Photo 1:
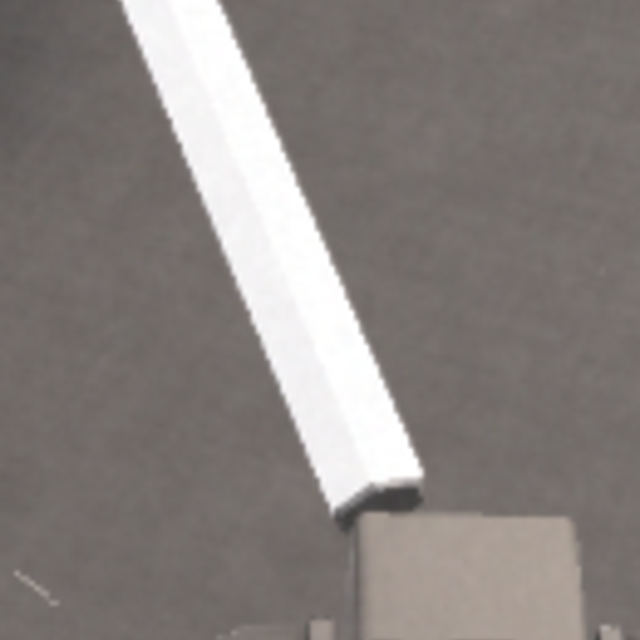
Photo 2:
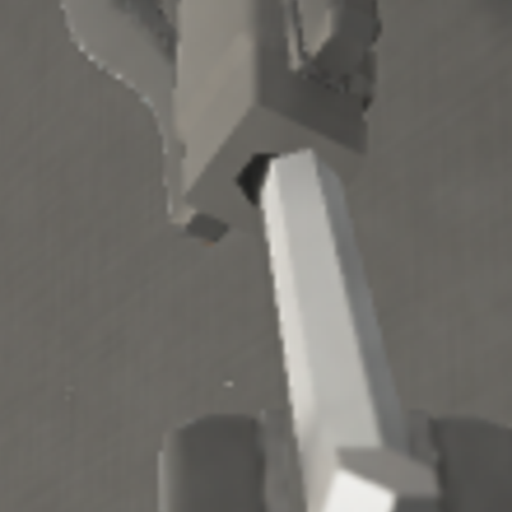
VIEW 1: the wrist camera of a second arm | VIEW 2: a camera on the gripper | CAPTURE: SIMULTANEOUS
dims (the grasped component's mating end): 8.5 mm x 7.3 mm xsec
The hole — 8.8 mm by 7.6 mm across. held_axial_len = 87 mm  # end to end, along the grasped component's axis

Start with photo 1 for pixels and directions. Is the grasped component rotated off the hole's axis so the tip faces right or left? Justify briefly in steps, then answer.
Tip at (382, 508)
50 mm back along its center line: (176, 19)
If it were straight, that would be at (367, 69)
The difference has a component of 182.2 px left
At about 11.38 px/mm, that's 182.2 / 11.38 = 16.0 mm
Its back end leans asin(16.0 / 50) = 19° that way, so its tip points right
Answer: right

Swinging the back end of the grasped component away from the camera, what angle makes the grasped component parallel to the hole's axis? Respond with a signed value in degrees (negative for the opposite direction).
12

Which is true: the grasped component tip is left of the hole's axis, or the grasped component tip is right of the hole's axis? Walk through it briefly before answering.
Tip at (382, 508), hole at (455, 576)
Gap along the axis ≈ 6.3 mm
Pushed straight in, it lands at (384, 574)
Its miss has a component of 70.7 px left
Scale that way ≈ 13.33 px/mm
Offset = 70.7 / 13.33 = 5.3 mm
Answer: left

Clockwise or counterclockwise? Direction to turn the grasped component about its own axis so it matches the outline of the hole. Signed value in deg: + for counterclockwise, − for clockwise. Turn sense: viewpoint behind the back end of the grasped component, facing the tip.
-15
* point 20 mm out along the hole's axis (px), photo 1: (444, 375)
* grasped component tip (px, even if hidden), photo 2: (300, 184)
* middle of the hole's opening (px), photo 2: (273, 180)
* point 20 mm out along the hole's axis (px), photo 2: (274, 300)
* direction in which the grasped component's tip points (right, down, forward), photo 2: [-0.01, -0.40, 0.92]
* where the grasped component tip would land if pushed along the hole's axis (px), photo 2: (299, 148)

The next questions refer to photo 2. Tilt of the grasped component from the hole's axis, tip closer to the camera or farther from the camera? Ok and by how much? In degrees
farther, 22 degrees

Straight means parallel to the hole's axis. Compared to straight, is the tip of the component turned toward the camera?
No
